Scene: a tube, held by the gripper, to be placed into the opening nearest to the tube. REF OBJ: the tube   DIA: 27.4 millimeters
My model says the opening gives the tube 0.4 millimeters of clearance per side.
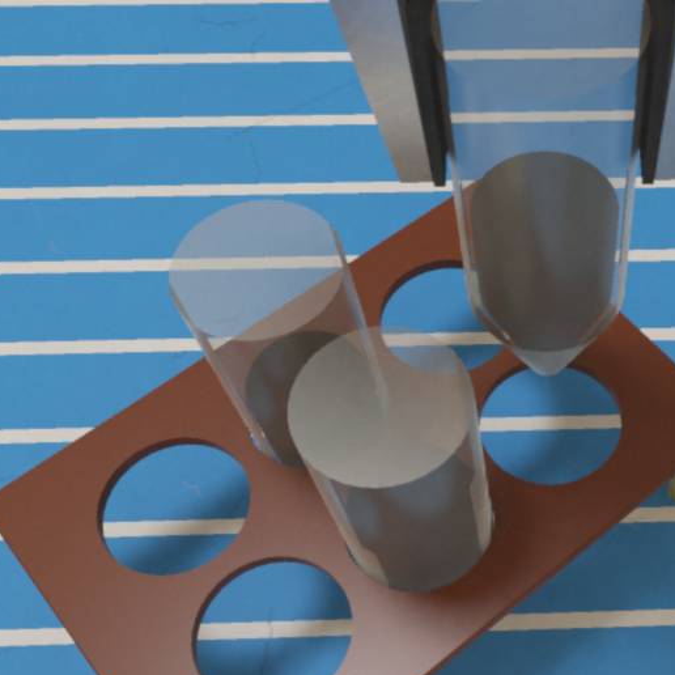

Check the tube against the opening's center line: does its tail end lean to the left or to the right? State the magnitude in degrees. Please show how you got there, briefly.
Lower end at (547, 360)
50 mm back along its center line: (544, 183)
If it were straight, that would be at (544, 183)
The difference has a component of 0.0 px to the right
At about 6.64 px/mm, that's 0.0 / 6.64 = 0.0 mm
Its tail end leans asin(0.0 / 50) = 0° that way
Final answer: 0 degrees

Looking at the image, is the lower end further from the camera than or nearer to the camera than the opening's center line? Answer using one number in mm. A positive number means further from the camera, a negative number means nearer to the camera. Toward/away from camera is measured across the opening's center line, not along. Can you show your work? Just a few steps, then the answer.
Lower end at (547, 360), opening at (550, 419)
Gap along the axis ≈ 5.6 mm
Pushed straight in, it lands at (547, 375)
Its miss has a component of 43.6 px further from the camera
Scale that way ≈ 4.38 px/mm
Offset = 43.6 / 4.38 = 10.0 mm
Final answer: 10.0
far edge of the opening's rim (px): (549, 358)
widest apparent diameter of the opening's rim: 143 px
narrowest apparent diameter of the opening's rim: 125 px
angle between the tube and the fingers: 0 degrees
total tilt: 0 degrees
